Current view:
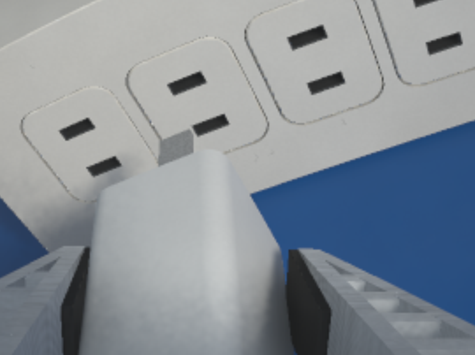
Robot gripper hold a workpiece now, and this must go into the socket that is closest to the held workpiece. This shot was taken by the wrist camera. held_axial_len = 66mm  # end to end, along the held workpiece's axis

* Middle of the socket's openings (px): (199, 104)
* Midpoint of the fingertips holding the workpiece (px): (191, 283)
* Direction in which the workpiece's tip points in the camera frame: [0.03, -0.76, 0.65]
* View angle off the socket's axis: 34°
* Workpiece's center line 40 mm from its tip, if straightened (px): (194, 328)
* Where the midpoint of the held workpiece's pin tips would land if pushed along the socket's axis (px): (189, 84)

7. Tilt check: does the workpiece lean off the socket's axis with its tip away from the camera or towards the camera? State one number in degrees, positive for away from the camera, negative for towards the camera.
0

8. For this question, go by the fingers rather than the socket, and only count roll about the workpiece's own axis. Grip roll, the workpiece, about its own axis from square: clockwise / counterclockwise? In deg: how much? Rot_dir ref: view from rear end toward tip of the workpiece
Counterclockwise, 28°

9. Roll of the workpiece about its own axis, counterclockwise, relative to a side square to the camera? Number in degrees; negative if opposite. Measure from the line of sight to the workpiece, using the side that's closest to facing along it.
25

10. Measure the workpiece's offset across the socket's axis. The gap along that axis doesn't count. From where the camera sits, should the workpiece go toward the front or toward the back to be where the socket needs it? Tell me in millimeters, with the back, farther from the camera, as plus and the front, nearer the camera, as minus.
+5.6 mm

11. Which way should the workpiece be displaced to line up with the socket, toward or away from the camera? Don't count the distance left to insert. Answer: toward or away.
away
